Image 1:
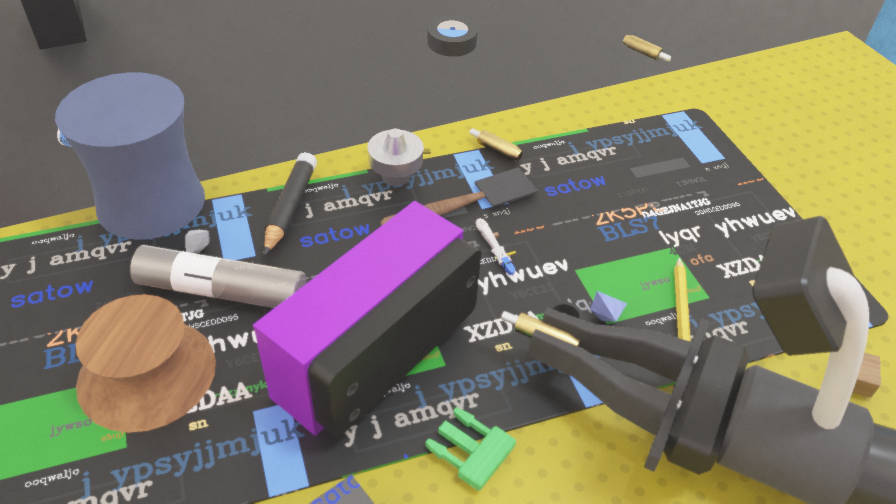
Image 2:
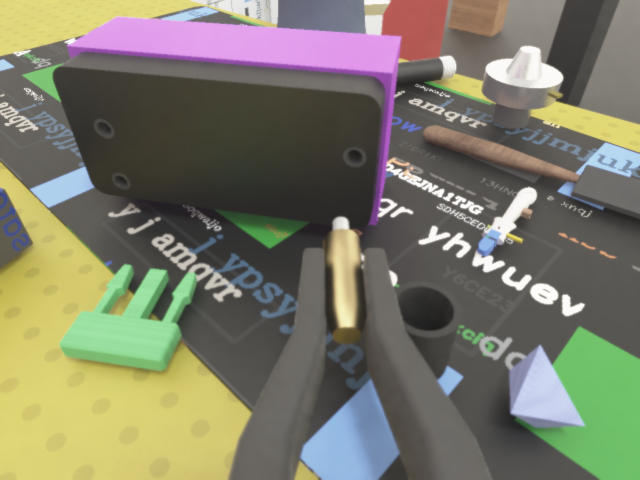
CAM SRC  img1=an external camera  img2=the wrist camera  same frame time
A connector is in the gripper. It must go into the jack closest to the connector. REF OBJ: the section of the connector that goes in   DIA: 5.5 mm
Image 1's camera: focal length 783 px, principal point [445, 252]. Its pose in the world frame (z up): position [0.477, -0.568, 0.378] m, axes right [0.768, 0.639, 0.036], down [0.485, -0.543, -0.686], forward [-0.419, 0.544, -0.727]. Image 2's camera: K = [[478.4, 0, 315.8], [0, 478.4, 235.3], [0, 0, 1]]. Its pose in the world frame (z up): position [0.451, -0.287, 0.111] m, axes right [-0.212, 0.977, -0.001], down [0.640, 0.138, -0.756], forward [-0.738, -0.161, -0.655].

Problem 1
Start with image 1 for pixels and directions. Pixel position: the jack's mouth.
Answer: [471, 281]
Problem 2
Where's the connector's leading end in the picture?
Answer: [502, 314]
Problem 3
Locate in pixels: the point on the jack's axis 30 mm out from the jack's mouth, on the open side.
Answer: [510, 306]
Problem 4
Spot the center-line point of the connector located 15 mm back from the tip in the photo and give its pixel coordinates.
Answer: [524, 324]
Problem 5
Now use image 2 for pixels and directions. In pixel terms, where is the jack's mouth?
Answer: [354, 157]
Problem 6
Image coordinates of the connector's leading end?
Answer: [340, 221]
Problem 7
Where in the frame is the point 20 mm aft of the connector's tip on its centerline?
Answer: [342, 261]
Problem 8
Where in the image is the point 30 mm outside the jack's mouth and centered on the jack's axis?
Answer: [340, 204]
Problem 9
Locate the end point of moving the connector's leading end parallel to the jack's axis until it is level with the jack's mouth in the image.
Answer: [351, 181]
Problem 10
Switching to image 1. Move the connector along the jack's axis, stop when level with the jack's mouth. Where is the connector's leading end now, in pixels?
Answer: [469, 293]
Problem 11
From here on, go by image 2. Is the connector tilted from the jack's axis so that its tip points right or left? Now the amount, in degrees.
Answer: 12° left
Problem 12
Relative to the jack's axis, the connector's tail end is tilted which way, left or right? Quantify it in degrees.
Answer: 12° right
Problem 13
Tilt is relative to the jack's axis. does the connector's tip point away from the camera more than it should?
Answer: yes
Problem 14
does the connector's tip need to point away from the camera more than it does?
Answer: no
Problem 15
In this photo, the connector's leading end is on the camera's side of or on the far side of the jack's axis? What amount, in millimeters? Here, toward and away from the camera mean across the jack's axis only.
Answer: 10.9 mm to the far side
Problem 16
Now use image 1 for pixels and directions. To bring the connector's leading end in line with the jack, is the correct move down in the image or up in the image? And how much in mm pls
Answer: 6.8 mm up
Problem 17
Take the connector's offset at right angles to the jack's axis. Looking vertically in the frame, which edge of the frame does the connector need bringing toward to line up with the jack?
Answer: The top edge
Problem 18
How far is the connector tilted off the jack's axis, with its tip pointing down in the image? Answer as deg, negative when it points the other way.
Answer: +10
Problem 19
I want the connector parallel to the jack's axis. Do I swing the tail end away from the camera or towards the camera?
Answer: Towards
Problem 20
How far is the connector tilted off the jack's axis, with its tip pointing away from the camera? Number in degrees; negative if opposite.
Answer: -7
